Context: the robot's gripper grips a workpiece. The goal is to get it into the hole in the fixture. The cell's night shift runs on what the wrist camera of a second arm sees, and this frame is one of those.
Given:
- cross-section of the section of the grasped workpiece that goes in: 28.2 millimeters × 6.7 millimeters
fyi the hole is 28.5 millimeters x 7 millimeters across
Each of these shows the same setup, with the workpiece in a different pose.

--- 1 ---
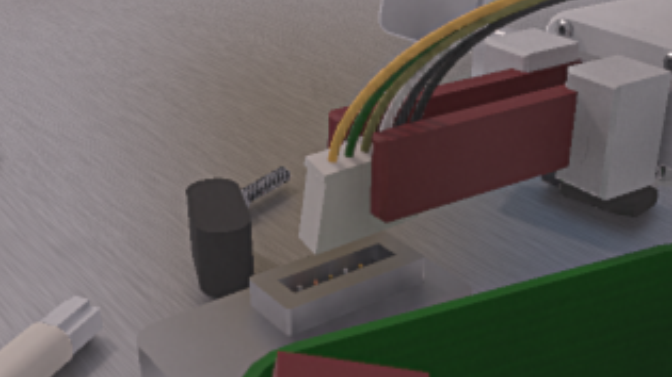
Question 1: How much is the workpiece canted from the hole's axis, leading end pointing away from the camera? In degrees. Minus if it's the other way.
12

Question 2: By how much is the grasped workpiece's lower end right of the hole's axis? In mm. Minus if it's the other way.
5

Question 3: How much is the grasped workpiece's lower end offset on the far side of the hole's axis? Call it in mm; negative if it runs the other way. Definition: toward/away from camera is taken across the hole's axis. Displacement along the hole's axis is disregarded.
0

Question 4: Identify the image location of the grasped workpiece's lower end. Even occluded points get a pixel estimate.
x=358, y=228

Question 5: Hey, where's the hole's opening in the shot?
x=338, y=267

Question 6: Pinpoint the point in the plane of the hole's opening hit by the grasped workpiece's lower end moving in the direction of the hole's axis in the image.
x=359, y=266

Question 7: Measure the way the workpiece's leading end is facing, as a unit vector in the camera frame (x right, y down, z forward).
[-0.10, 0.77, 0.62]

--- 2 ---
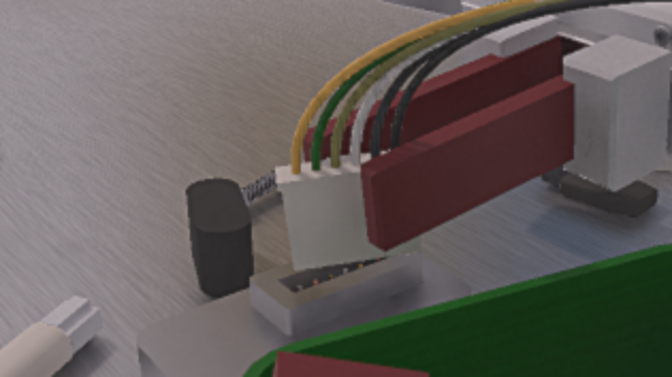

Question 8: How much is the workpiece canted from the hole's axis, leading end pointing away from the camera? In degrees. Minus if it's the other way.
4

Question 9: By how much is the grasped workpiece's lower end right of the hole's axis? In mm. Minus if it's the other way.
4

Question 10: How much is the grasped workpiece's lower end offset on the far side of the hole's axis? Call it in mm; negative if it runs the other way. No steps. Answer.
-6

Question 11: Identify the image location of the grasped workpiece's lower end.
x=356, y=253

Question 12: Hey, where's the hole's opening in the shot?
x=338, y=267

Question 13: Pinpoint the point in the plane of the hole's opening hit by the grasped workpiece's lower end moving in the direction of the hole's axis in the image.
x=356, y=280

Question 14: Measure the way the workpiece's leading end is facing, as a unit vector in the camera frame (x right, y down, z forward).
[0.13, 0.86, 0.50]

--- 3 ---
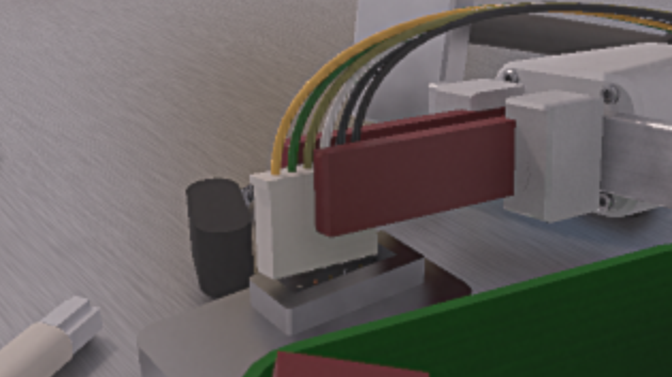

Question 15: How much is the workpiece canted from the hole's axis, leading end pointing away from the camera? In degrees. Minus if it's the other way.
-11

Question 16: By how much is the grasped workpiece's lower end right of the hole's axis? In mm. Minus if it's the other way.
-4

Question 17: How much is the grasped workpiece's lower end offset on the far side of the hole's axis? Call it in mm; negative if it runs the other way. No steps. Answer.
-2

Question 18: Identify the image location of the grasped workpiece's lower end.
x=318, y=263

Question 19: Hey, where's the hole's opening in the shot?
x=338, y=267

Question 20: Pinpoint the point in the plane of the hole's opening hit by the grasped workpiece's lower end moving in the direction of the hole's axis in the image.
x=318, y=271

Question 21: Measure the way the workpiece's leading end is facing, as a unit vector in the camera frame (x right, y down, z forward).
[0.03, 0.96, 0.27]

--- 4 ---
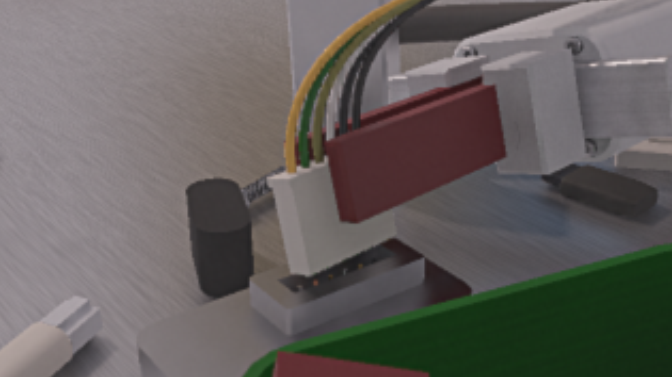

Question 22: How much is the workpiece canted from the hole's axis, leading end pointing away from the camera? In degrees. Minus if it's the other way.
-13

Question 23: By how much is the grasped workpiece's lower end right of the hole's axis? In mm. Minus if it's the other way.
2

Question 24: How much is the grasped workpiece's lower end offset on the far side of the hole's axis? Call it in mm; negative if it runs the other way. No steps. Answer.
1

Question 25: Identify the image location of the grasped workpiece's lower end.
x=345, y=254

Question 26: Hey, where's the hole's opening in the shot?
x=338, y=267

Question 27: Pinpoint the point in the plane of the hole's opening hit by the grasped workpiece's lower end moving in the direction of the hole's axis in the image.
x=345, y=264

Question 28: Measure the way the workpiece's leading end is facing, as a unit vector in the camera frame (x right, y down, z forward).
[0.20, 0.95, 0.23]

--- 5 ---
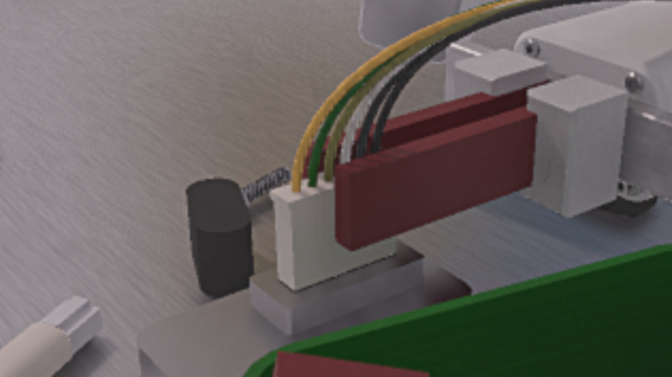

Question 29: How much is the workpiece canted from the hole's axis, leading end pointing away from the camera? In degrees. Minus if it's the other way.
0

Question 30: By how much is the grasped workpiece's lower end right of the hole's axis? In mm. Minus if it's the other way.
0

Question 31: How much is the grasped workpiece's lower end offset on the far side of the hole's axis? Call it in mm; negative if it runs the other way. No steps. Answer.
0

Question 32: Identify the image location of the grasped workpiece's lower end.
x=338, y=266

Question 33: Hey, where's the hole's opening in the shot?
x=338, y=267

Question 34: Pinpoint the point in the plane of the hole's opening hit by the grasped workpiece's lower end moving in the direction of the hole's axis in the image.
x=338, y=267

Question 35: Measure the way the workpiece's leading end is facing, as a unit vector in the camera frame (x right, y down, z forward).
[0.03, 0.89, 0.45]
